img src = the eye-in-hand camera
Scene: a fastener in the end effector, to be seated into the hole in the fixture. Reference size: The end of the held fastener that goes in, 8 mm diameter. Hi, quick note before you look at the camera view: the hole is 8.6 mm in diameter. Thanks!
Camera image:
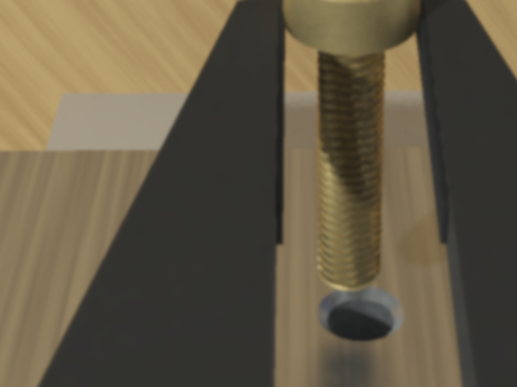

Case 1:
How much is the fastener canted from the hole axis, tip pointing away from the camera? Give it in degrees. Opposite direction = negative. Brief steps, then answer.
If it were straight, the fastener would be seen about 53° from end-on
It's seen about 49° from end-on
Its tail end leans 53 - 49 = 4° toward the camera, so its tip points away from the camera
=> 4
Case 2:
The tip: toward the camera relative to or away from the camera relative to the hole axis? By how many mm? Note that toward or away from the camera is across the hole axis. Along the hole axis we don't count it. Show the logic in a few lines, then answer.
Tip at (349, 271), hole at (360, 312)
Gap along the axis ≈ 7.0 mm
Pushed straight in, it lands at (348, 315)
Its miss has a component of 3.3 px toward the camera
Scale that way ≈ 5.03 px/mm
Offset = 3.3 / 5.03 = 0.7 mm
=> toward, 0.7 mm
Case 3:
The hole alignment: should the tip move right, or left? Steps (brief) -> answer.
Tip at (349, 271), hole at (360, 312)
Gap along the axis ≈ 7.0 mm
Pushed straight in, it lands at (348, 315)
Its miss has a component of 11.9 px left
Scale that way ≈ 7.85 px/mm
Offset = 11.9 / 7.85 = 1.5 mm
=> right
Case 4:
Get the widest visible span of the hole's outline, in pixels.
67 px
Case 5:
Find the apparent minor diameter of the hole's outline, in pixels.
43 px
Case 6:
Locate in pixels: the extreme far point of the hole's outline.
(360, 291)
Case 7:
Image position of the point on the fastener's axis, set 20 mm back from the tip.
(350, 142)
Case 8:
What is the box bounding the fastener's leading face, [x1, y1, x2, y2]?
[318, 251, 379, 292]
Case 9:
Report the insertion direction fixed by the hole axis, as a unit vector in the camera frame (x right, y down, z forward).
[0.01, 0.89, 0.45]
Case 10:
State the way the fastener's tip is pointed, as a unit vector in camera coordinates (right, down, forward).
[0.01, 0.86, 0.51]
